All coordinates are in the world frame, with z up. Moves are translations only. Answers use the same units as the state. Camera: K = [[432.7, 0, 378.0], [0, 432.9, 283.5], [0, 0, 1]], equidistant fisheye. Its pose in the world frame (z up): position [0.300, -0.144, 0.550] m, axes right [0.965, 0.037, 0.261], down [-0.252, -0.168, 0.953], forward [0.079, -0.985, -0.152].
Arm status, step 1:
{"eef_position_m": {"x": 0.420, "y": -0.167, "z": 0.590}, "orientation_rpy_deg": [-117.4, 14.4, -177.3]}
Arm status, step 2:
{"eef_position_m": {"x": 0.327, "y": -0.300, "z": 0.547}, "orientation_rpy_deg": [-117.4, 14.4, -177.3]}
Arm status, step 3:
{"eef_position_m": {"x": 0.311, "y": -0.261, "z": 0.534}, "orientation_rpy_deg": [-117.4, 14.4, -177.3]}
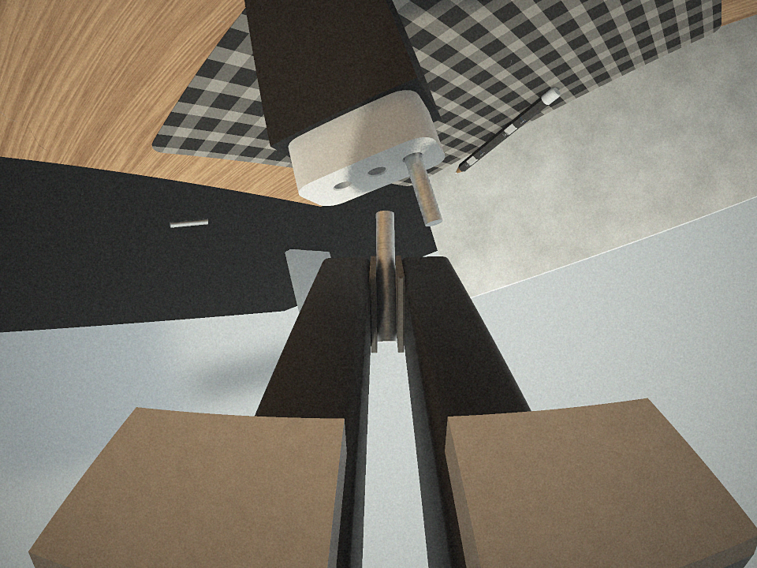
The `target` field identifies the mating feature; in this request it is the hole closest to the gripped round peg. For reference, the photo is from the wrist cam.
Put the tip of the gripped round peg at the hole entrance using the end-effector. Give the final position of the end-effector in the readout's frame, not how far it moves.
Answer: {"x": 0.313, "y": -0.264, "z": 0.520}

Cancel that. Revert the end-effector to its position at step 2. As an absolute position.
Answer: {"x": 0.327, "y": -0.300, "z": 0.547}
